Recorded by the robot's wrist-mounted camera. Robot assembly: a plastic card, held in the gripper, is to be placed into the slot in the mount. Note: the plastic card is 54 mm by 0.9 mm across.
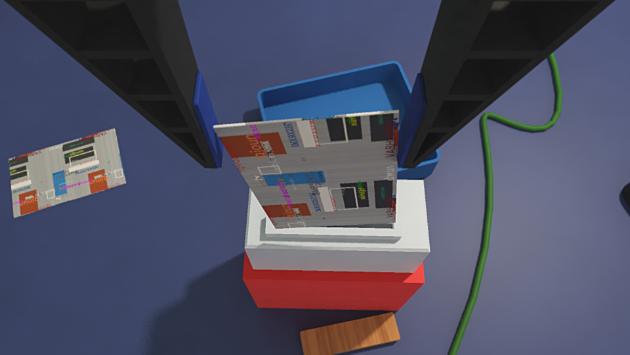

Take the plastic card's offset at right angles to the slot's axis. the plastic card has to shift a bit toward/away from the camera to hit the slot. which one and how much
away, 3.6 mm
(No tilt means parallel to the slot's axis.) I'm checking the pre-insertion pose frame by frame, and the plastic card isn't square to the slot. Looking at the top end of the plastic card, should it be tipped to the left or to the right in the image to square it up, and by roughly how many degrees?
To the right, about 8.7°
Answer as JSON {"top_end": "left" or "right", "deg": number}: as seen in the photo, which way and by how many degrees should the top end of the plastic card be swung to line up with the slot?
{"top_end": "right", "deg": 8.7}
